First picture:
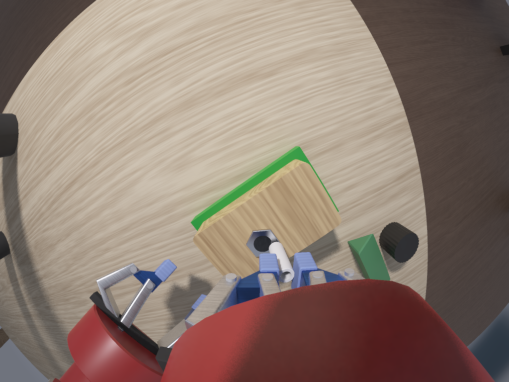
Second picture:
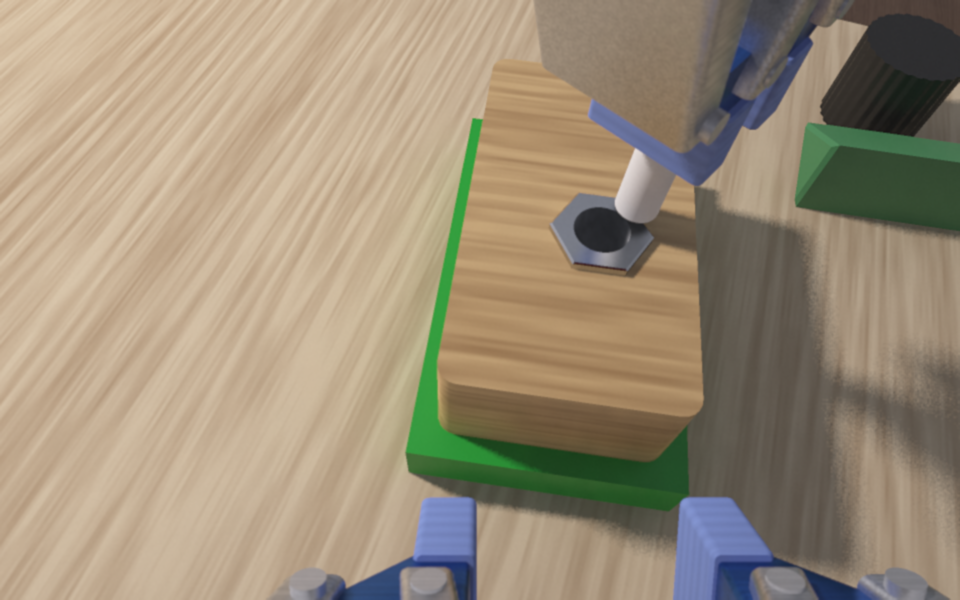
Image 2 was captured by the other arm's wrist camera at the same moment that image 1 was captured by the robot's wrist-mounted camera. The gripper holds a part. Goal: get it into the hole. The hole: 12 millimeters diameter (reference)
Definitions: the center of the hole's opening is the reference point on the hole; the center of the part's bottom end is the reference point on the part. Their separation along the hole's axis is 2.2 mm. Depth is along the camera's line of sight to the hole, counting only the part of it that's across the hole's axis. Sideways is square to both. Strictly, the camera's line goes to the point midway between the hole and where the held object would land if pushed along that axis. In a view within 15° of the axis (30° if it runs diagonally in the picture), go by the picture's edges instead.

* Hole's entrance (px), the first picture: (262, 244)
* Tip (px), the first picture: (276, 248)
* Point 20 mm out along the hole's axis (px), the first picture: (264, 259)
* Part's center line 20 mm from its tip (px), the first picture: (282, 264)
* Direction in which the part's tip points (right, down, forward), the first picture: [-0.08, -0.22, 0.97]
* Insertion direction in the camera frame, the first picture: [0.00, -0.22, 0.98]
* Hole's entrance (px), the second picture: (602, 229)
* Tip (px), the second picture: (636, 206)
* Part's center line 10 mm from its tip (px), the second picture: (651, 172)
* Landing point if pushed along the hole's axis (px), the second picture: (634, 212)
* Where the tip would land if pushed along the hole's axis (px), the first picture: (275, 246)
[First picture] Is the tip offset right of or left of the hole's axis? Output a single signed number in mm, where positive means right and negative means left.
+8.0
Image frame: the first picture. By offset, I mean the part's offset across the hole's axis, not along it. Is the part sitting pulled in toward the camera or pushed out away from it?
Pushed out away from the camera, 3.4 mm.
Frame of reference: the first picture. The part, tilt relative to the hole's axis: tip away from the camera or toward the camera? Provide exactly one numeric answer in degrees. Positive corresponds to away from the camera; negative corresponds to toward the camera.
-1
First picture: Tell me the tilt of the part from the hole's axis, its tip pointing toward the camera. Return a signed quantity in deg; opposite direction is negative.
+1
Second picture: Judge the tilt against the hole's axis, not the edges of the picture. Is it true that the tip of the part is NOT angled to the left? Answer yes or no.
no
